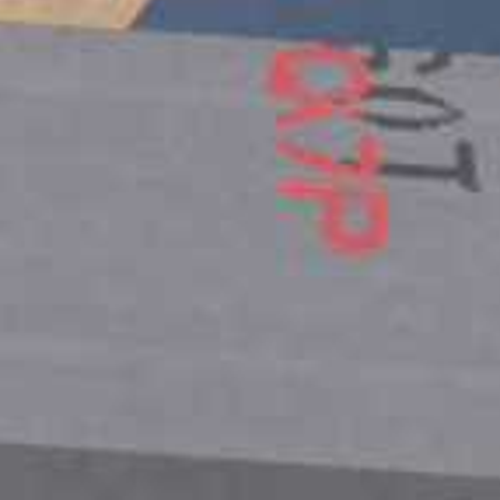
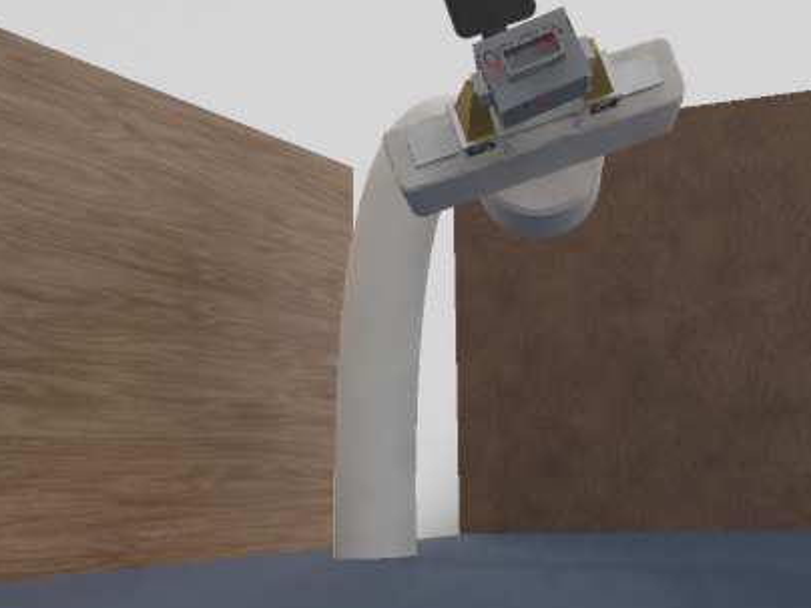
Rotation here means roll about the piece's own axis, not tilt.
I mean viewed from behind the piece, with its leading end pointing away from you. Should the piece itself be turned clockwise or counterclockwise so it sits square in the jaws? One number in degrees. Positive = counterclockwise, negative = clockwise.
4
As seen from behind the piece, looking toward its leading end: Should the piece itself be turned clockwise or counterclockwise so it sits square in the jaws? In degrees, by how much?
Counterclockwise, 4°
